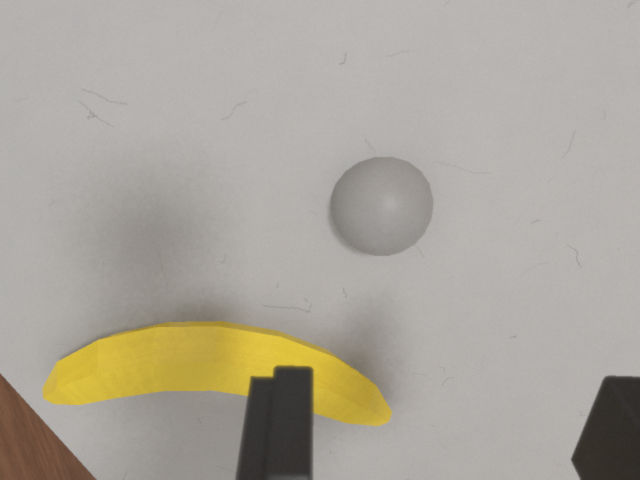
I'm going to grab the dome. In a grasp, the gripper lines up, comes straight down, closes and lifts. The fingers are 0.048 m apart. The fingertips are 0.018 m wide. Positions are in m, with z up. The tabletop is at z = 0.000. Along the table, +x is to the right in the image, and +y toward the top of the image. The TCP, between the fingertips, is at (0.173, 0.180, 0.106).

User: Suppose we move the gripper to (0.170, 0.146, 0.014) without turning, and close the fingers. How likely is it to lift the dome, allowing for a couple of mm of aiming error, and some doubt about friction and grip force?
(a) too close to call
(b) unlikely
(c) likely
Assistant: b

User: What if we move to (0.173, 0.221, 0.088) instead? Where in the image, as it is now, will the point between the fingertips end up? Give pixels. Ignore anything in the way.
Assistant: (455, 152)
